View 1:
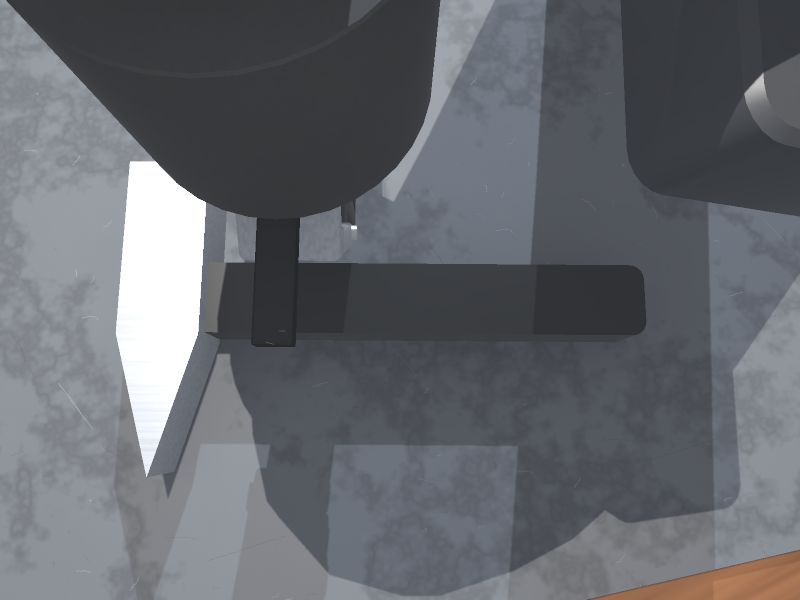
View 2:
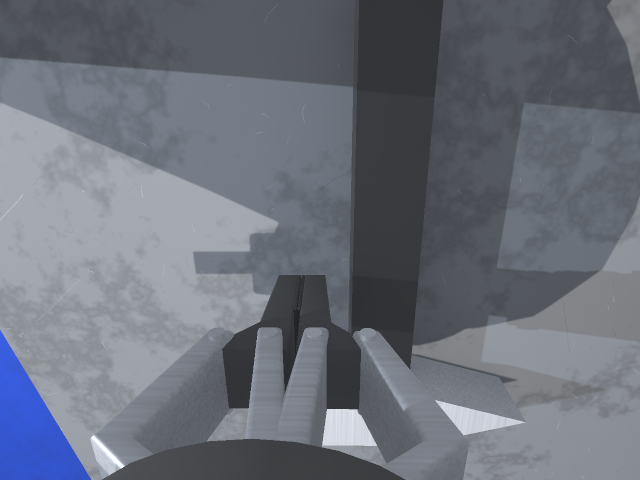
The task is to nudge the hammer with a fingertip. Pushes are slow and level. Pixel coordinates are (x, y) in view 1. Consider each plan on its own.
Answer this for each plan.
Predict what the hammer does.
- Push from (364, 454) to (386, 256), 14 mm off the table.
It slides, and turns counterclockwise by about 30° (seen from above).
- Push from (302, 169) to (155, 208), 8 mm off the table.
It slides, and turns counterclockwise by about 30° (seen from above).
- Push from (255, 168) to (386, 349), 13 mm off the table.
It slides, and turns clockwise by about 30° (seen from above).
